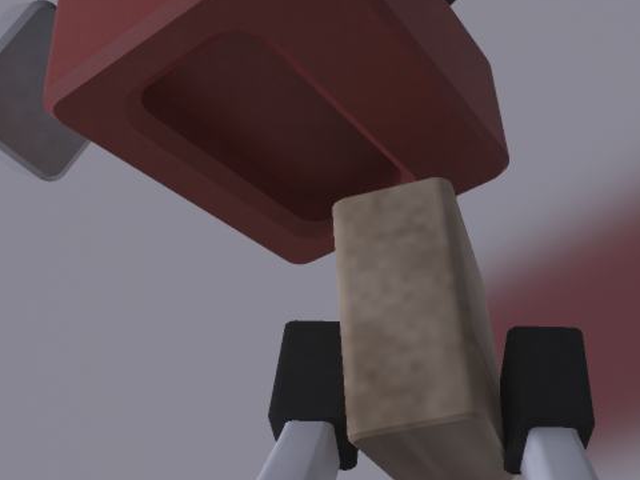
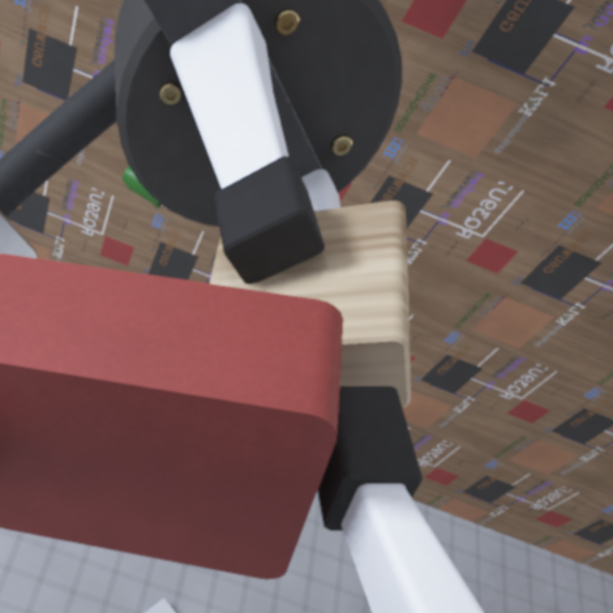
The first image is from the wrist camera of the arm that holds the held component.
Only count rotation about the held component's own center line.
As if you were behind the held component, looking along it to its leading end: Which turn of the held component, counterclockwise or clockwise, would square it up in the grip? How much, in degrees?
clockwise, 13°

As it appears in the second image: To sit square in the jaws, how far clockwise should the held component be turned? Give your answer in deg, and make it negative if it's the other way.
-13

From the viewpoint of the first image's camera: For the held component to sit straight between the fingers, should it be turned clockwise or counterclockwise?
clockwise

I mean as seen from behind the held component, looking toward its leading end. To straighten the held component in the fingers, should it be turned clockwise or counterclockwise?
clockwise

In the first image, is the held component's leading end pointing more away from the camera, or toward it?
away
